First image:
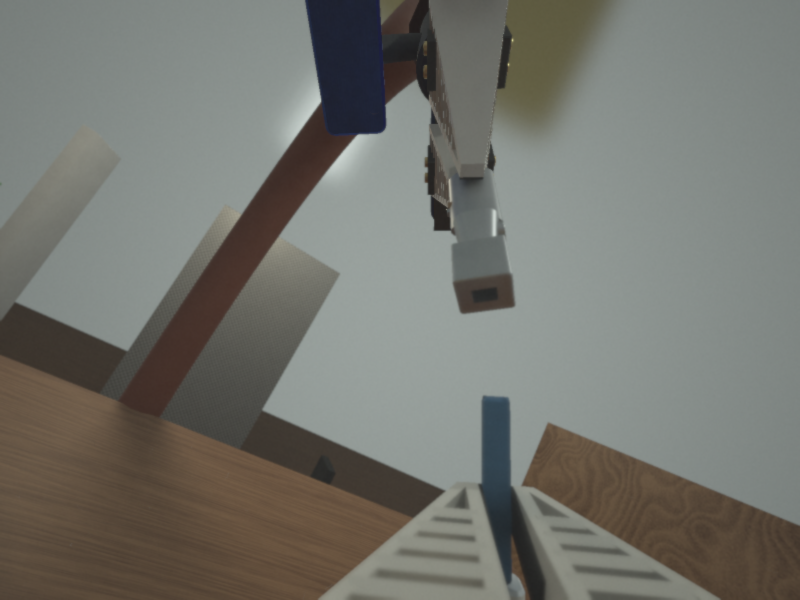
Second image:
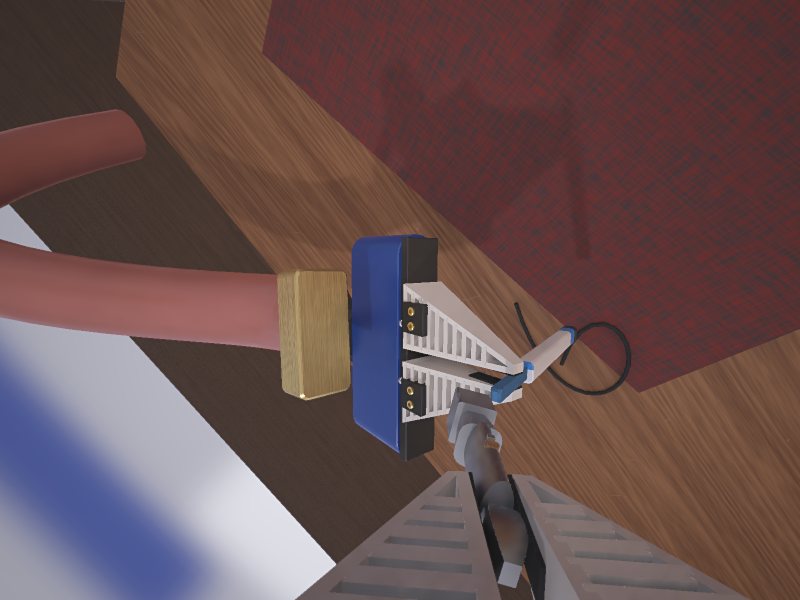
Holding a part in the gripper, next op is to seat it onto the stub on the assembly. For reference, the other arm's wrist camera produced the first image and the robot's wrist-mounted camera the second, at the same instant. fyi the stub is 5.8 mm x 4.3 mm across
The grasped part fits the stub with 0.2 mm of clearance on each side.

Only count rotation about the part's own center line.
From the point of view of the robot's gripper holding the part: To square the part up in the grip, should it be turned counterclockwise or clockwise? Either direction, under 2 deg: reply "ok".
Counterclockwise
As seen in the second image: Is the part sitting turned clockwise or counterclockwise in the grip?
Clockwise
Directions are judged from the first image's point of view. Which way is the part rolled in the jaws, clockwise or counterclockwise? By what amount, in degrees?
Counterclockwise, 12.8 deg
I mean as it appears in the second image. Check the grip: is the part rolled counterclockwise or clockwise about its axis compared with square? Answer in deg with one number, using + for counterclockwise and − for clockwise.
-12.8
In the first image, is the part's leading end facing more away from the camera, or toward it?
Toward
